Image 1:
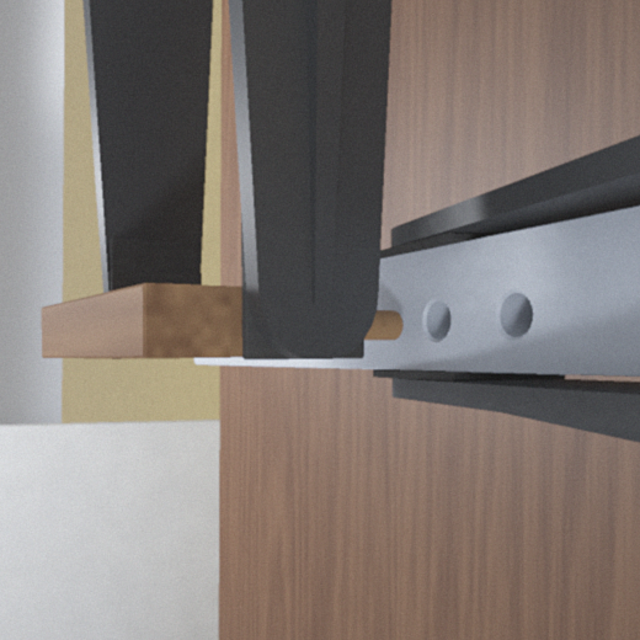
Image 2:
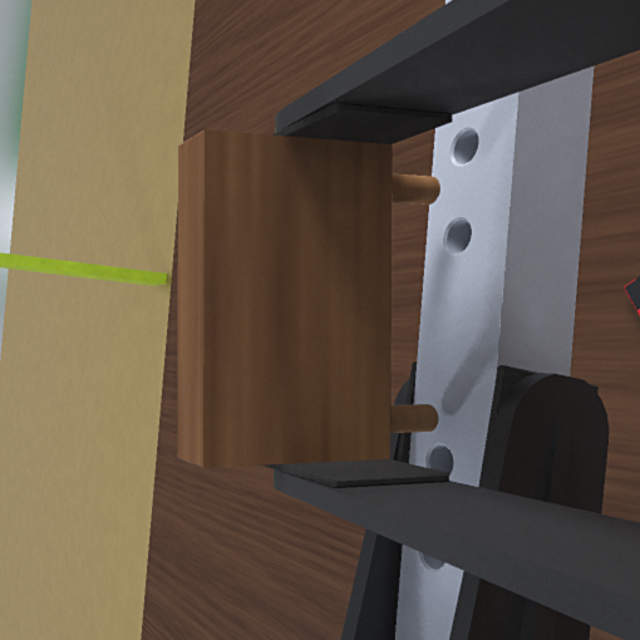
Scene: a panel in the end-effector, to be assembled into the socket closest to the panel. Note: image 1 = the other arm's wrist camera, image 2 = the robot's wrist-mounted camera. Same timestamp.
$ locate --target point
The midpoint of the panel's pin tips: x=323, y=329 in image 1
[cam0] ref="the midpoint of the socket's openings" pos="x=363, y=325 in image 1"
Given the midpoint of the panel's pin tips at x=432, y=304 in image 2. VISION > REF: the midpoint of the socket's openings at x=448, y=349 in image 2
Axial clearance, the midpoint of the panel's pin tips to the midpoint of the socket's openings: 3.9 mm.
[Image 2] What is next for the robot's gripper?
Swing the panel's tail end 5° up in the image, pivoting on its leading end. Move the panel 8.0 mm down in the image and 1.3 mm closer to the camera. Then guide it straight in.
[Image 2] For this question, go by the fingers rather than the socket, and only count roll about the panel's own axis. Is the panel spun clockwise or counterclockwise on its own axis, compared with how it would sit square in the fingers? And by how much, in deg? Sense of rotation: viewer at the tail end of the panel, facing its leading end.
0°
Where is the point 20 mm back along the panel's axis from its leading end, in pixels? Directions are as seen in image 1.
x=234, y=328
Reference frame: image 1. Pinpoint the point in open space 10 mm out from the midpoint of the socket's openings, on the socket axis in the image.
x=316, y=325
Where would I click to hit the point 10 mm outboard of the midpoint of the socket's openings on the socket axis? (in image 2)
x=402, y=344
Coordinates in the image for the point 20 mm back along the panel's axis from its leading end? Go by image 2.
x=338, y=303
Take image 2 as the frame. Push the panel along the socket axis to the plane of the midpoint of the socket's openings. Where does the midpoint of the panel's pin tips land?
x=449, y=306
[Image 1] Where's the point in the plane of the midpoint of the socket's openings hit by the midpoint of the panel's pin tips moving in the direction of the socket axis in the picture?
x=340, y=329
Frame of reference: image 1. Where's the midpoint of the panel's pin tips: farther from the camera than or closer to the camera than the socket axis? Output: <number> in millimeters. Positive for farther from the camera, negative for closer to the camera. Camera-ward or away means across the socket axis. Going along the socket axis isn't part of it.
8.0
